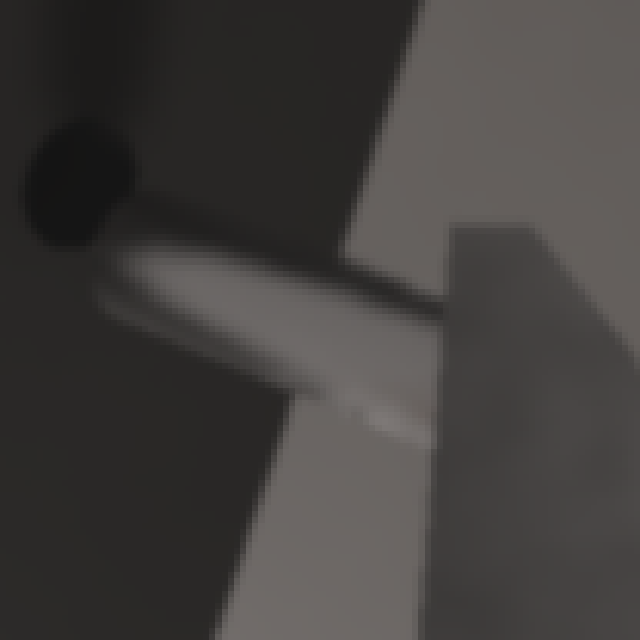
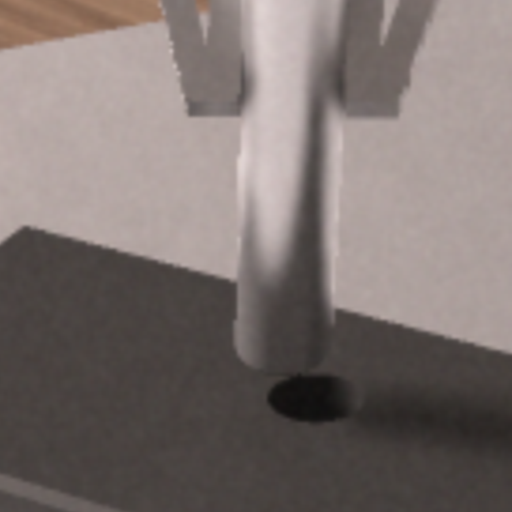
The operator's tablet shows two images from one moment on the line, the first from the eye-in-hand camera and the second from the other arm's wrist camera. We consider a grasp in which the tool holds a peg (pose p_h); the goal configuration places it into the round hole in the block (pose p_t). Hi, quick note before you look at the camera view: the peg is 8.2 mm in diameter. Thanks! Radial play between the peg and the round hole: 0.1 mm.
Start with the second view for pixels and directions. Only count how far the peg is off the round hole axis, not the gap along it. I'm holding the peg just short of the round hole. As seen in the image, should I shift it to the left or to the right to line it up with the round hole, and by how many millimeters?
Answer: To the right, 2.9 mm

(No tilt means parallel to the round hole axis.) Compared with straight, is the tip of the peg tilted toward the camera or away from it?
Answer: The tip is tilted 8.5° away from the camera.
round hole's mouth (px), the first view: [81, 184]
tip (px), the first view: [128, 249]
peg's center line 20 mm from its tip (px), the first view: [381, 348]
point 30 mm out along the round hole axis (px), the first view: [414, 369]
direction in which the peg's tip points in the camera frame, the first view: [-0.77, -0.36, 0.52]
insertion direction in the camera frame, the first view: [-0.67, -0.43, 0.60]
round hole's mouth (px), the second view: [315, 398]
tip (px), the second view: [283, 355]
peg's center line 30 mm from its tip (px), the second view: [294, 47]
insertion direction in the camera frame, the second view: [0.04, 0.76, 0.65]
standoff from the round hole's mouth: 4.2 mm
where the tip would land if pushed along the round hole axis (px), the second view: [281, 398]
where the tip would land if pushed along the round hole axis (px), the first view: [89, 226]
